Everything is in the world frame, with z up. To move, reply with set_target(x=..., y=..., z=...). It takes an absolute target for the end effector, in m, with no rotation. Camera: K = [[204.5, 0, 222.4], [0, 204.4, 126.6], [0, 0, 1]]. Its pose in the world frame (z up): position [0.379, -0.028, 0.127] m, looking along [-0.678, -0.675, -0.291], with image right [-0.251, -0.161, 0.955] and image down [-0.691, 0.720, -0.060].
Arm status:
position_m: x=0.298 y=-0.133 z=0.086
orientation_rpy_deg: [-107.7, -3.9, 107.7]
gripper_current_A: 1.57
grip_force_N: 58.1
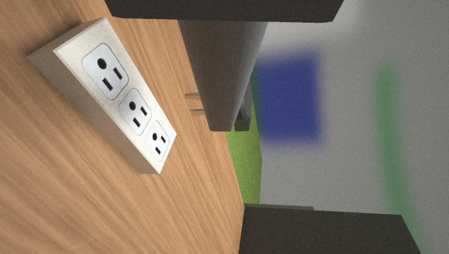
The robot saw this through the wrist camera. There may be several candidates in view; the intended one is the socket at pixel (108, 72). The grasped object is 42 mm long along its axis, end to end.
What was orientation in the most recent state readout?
[-107.7, -3.9, 107.7]

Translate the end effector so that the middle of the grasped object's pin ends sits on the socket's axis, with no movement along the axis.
set_target(x=0.331, y=-0.129, z=0.086)
